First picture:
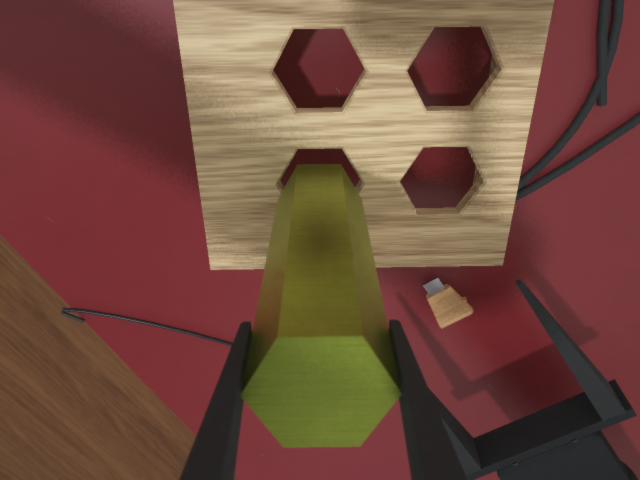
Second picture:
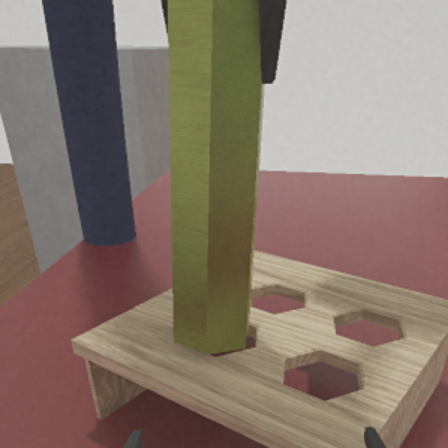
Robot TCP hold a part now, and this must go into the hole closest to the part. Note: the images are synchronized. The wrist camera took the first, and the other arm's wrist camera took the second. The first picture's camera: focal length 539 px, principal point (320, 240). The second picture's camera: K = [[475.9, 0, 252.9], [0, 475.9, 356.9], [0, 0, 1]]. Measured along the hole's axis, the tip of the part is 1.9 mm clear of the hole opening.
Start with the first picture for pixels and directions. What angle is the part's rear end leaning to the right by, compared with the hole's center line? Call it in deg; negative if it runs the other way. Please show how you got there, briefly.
Tip at (319, 199)
50 mm back along its center line: (319, 246)
If it were straight, that would be at (320, 258)
The difference has a component of 0.5 px to the left
At about 2.67 px/mm, that's 0.5 / 2.67 = 0.2 mm
Its rear end leans asin(0.2 / 50) = 0° that way
Answer: 0
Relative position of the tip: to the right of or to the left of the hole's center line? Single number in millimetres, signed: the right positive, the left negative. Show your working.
Tip at (319, 199), hole at (320, 184)
Gap along the axis ≈ 1.9 mm
Pushed straight in, it lands at (319, 197)
Its miss has a component of 1.0 px to the left
Scale that way ≈ 2.19 px/mm
Offset = 1.0 / 2.19 = 0.5 mm
Answer: -0.5
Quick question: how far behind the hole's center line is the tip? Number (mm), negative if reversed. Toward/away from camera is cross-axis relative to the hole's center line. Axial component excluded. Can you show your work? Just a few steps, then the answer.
The first picture: tip at (319, 199), hole at (320, 184)
The second picture: tip at (212, 336), hole at (221, 334)
Let g be the gap along the axis, d the offset away from the first picture's camera, and s the offset to the right in the first picture
s ≈ -0.5 mm
In the first picture it looks 6.7 mm out along the axis: 0.42 g + 0.91 d = 6.7
In the second picture it looks -0.8 mm out along the axis: 0.86 g - 0.4 d - 0.31 s = -0.8
Solving: g = 1.9 mm, d = 6.5 mm
Answer: 6.5
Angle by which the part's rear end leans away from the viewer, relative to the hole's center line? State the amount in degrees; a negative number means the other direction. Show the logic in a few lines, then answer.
If it were straight, the part would be seen about 27° from end-on
It's seen about 21° from end-on
Its rear end leans 27 - 21 = 6° toward the viewer, so its tip points away from the viewer
Answer: -6
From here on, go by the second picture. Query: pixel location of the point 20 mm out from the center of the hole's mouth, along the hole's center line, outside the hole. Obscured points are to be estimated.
(220, 297)
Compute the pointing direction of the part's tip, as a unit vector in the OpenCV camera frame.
[-0.06, 0.88, 0.48]
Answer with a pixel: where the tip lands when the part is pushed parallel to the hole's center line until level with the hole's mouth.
(212, 339)
